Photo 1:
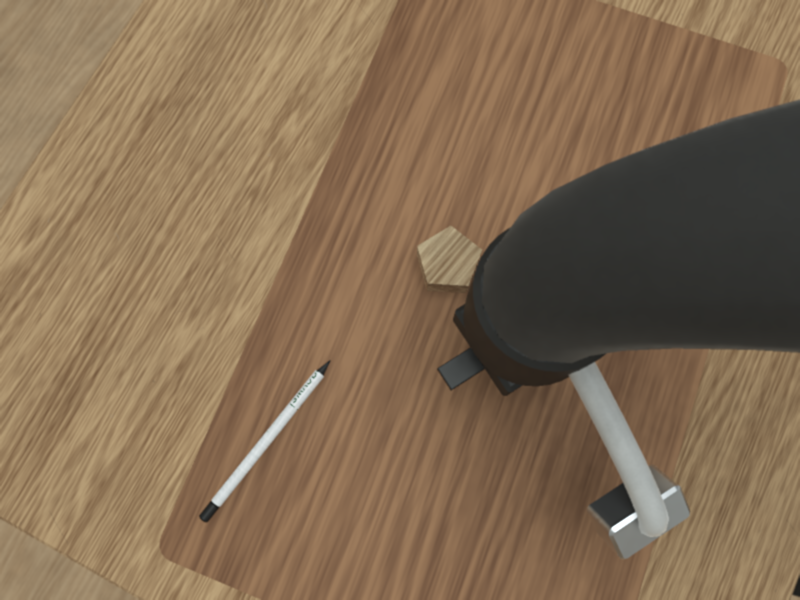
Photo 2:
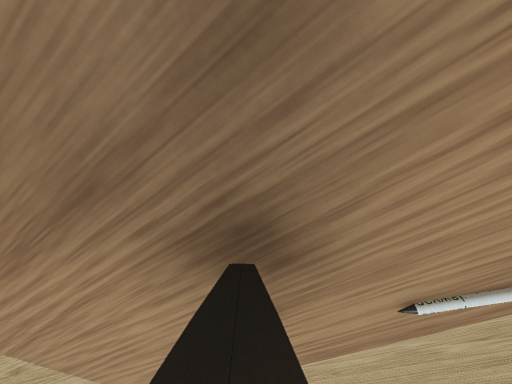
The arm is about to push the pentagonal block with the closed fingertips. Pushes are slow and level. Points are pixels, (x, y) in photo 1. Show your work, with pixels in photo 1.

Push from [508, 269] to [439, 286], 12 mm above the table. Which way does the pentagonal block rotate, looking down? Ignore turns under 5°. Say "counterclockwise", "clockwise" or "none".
Center of mass: [448, 262]
Looking along the push, its line passes 16 mm left of the center of mass.
Pushing on the left turns it clockwise.
Answer: clockwise
